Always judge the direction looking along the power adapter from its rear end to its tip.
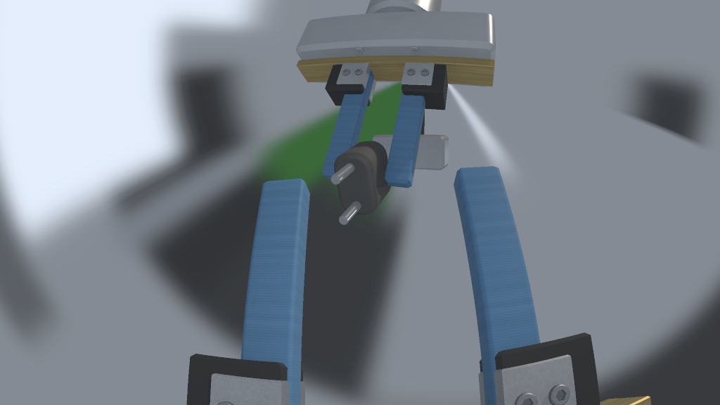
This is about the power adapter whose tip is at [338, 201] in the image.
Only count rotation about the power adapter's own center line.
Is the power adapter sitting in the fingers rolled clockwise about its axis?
yes

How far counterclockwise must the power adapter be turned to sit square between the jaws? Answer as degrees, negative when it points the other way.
8
